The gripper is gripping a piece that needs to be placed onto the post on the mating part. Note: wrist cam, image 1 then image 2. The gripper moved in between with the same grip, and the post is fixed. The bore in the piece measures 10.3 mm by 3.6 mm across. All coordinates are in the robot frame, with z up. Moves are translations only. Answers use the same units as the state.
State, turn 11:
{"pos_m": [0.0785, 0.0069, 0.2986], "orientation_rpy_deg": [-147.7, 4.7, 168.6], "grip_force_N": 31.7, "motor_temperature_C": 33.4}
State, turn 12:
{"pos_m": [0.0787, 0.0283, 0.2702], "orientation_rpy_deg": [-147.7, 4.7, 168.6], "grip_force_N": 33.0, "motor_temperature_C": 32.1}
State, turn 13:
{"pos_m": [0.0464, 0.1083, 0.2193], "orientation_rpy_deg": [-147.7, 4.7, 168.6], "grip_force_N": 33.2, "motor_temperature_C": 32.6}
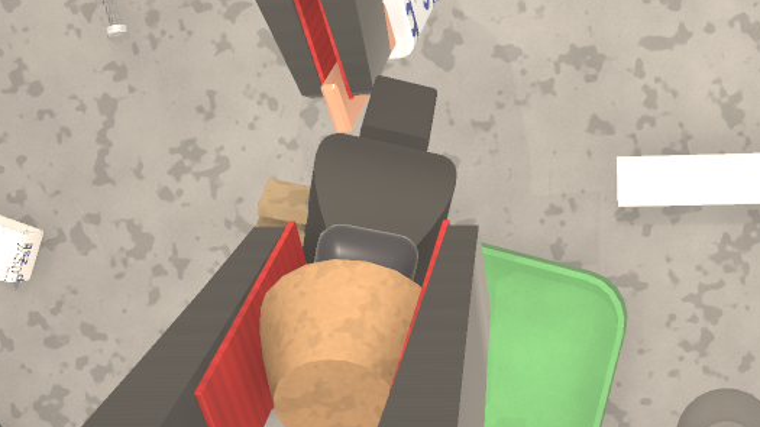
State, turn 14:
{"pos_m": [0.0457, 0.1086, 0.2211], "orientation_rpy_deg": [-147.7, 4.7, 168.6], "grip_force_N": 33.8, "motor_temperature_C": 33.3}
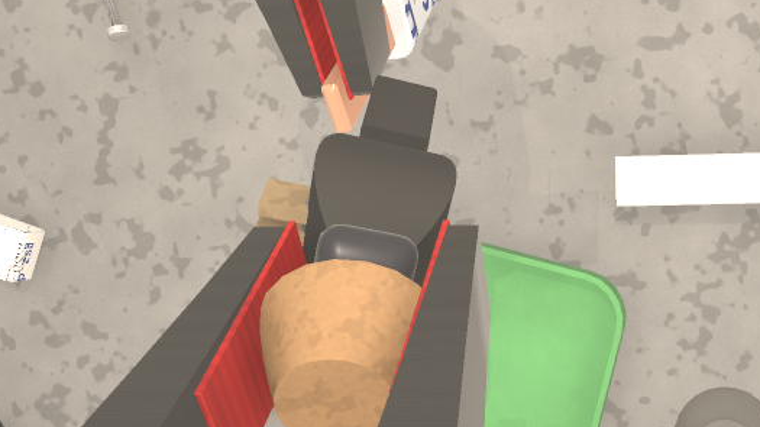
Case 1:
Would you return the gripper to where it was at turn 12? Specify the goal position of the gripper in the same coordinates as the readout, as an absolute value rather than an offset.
[0.0787, 0.0283, 0.2702]
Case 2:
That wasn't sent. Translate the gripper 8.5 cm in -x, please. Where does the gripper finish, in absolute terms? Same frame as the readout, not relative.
[-0.0393, 0.1086, 0.2211]
